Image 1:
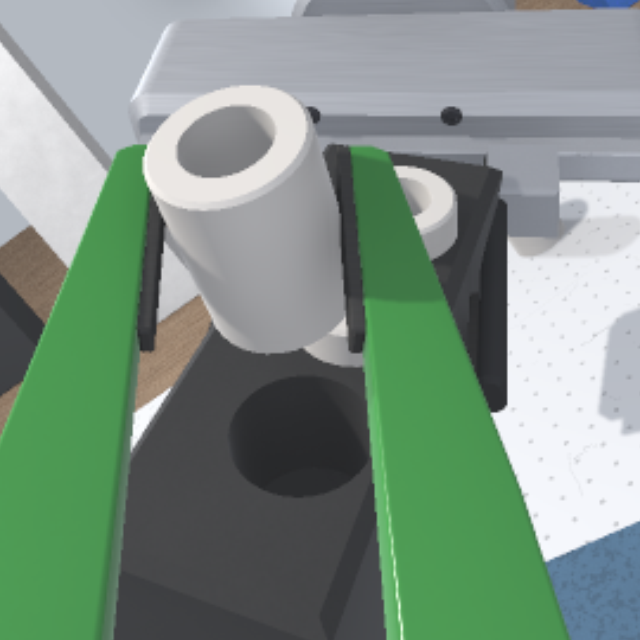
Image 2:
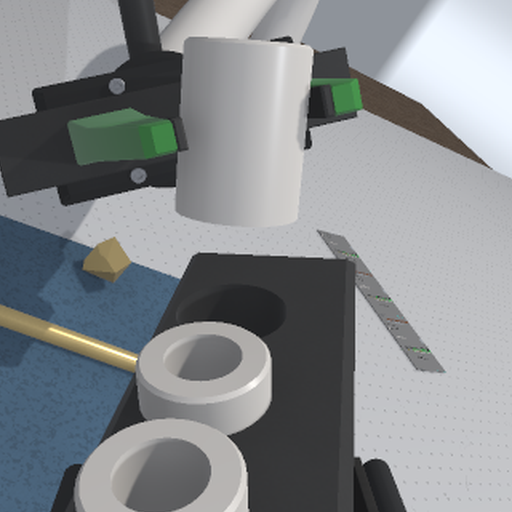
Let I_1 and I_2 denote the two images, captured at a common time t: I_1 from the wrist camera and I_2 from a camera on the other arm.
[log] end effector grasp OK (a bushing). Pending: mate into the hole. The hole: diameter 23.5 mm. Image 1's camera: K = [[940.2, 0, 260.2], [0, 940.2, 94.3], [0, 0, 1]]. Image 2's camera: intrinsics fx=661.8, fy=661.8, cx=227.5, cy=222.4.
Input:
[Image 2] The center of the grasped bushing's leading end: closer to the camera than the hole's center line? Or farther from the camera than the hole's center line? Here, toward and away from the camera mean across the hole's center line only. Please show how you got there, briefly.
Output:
Image 2: leading end at (236, 212), hole at (231, 311)
Image 1: leading end at (282, 287), hole at (301, 432)
Let g be the gap along the axis, d the offset away from image 2's camera, and s the offset to the right in image 2
s ≈ 1.7 mm
In image 2 it looks 18.5 mm out along the axis: 0.85 g + 0.52 d = 18.5
In image 1 it looks 20.6 mm out along the axis: 0.64 g - 0.73 d + 0.22 s = 20.6
Solving: g = 25.2 mm, d = -5.6 mm
Final answer: closer

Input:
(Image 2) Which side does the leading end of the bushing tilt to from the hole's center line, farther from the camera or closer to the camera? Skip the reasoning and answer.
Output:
closer

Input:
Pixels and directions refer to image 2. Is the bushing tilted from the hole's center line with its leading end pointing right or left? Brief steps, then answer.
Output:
Leading end at (236, 212)
30 mm back along its center line: (248, 47)
If it were straight, that would be at (230, 49)
The difference has a component of 19.2 px right
At about 5.76 px/mm, that's 19.2 / 5.76 = 3.3 mm
Its tail end leans asin(3.3 / 30) = 6° that way, so its leading end points left
Final answer: left

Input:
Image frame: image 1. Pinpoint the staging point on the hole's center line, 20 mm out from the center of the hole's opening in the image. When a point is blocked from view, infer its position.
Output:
(289, 340)

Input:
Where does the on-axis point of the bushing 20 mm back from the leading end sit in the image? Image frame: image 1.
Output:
(247, 197)

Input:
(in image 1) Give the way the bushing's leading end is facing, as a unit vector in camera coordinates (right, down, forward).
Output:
[0.25, 0.75, 0.62]

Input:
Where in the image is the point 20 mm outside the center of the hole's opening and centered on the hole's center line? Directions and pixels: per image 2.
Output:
(227, 225)

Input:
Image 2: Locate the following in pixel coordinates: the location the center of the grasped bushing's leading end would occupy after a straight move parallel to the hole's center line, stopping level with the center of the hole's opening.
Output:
(240, 325)

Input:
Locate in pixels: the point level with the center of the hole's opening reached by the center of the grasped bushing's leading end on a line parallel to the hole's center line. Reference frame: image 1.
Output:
(297, 403)
